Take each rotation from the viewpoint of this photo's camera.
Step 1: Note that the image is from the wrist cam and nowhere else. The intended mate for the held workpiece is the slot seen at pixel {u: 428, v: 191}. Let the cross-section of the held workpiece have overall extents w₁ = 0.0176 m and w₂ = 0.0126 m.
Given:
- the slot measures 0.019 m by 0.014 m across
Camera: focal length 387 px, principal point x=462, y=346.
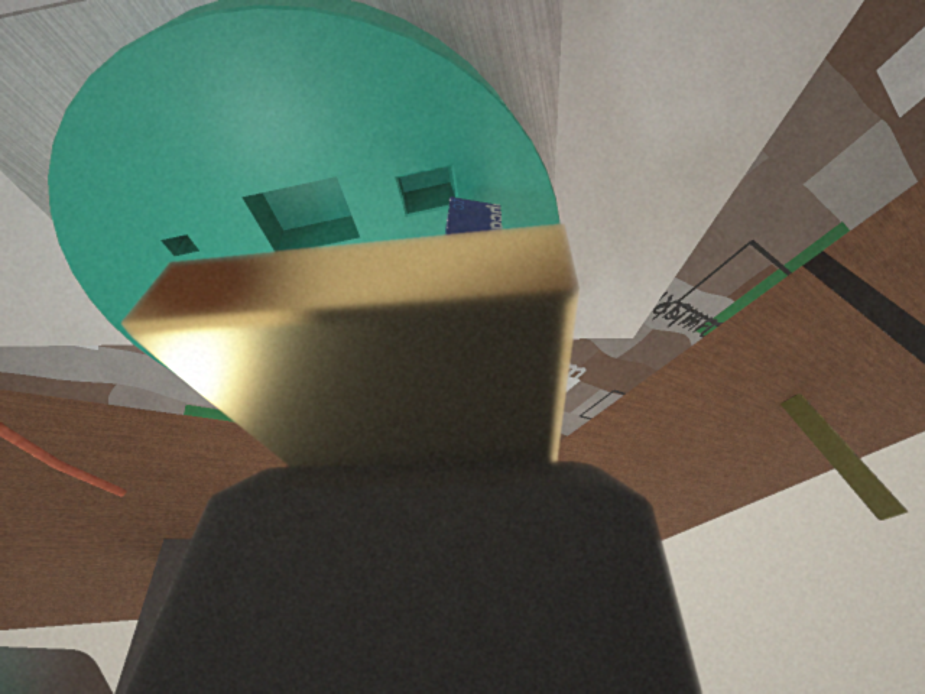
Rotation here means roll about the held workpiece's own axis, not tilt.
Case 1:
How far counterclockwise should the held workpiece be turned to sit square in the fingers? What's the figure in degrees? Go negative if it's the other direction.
+17
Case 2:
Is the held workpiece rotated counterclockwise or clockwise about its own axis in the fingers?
clockwise
